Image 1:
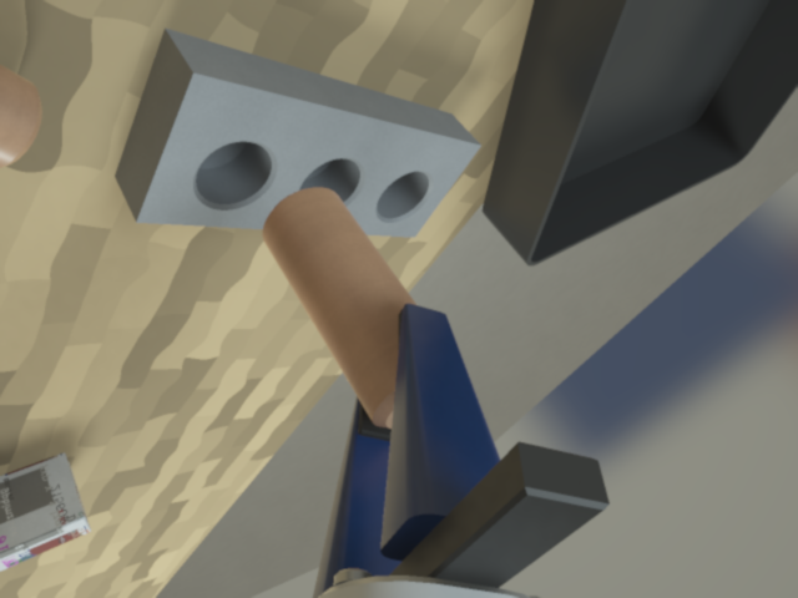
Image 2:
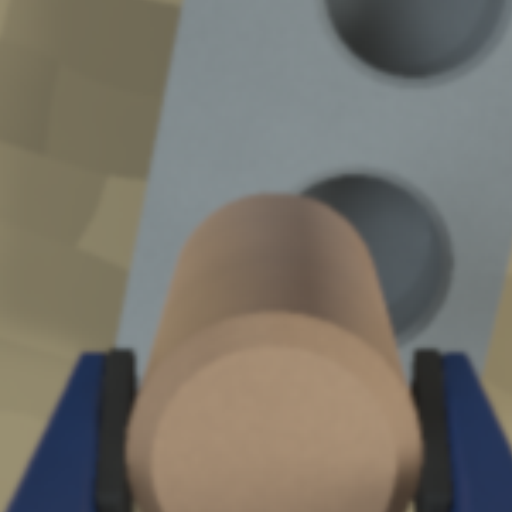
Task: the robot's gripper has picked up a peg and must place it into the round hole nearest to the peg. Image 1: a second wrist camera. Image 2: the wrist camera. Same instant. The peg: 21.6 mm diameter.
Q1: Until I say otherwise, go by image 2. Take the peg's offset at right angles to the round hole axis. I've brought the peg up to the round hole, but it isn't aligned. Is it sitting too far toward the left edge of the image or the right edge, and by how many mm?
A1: The left edge, 10.2 mm
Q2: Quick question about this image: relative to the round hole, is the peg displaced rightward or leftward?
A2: It's displaced leftward.
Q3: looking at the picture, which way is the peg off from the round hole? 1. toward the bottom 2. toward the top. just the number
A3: 2
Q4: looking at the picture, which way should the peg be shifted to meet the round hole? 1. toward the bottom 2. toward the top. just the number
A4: 1
